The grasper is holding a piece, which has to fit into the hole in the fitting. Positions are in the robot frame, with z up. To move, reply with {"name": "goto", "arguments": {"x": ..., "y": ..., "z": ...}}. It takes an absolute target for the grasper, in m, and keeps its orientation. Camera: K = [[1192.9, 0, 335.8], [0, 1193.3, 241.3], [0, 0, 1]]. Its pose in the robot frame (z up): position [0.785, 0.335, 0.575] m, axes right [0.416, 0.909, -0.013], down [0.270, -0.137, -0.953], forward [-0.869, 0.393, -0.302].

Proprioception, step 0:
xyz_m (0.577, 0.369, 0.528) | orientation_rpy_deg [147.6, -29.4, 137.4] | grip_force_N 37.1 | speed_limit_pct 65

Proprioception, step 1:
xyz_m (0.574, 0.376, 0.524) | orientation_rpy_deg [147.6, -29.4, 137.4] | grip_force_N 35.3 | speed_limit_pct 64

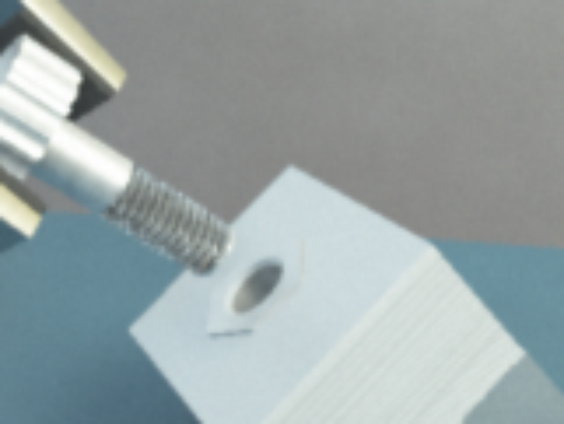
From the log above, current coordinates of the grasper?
(0.574, 0.376, 0.524)
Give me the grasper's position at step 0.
(0.577, 0.369, 0.528)
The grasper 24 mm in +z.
{"name": "goto", "arguments": {"x": 0.574, "y": 0.376, "z": 0.548}}
